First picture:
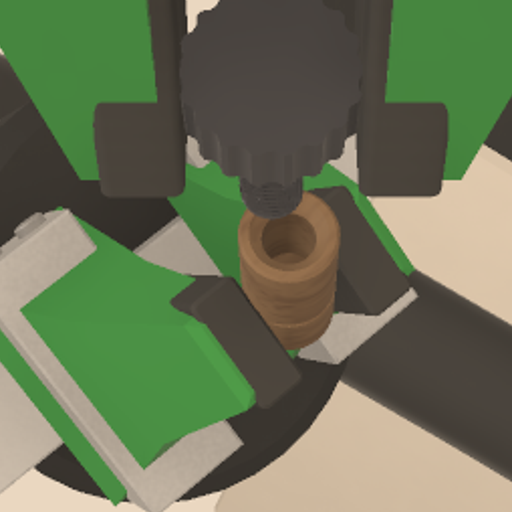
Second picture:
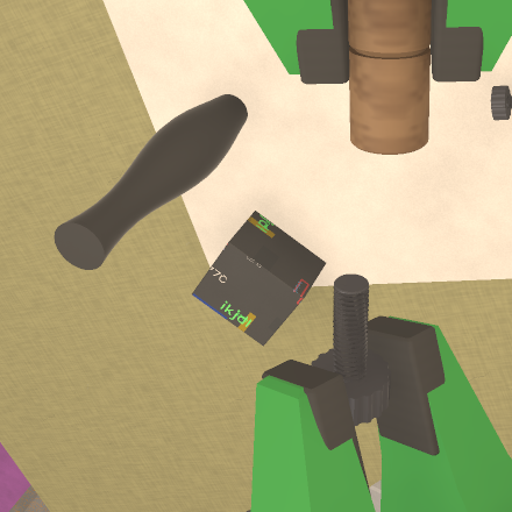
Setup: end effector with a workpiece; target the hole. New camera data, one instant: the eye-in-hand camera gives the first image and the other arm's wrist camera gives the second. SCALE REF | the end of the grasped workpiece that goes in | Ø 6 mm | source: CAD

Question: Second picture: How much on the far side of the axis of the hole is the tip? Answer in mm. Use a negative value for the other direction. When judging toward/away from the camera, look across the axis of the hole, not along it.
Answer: 4.5
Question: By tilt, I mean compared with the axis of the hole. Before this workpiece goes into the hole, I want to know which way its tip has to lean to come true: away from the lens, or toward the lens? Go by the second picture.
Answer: Away from the lens
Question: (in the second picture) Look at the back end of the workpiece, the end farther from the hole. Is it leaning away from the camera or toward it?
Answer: Away
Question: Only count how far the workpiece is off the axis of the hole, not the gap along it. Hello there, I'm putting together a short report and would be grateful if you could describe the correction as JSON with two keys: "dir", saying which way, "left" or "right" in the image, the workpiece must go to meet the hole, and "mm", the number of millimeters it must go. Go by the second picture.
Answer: {"dir": "right", "mm": 6.1}
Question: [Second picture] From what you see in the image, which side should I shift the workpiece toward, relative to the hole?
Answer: The right
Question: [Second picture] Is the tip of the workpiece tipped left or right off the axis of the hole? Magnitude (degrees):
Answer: right, 2°
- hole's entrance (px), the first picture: (289, 233)
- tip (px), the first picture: (271, 190)
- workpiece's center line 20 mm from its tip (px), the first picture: (271, 94)
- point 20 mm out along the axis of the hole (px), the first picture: (289, 151)
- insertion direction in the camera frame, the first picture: [-0.01, 0.32, 0.95]
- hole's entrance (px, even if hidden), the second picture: (389, 141)
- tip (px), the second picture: (351, 282)
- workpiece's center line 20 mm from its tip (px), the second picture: (349, 378)
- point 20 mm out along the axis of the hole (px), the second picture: (389, 260)
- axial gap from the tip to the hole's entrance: 26.5 mm
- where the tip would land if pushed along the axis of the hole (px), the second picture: (348, 131)
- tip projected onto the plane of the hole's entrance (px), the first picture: (273, 295)
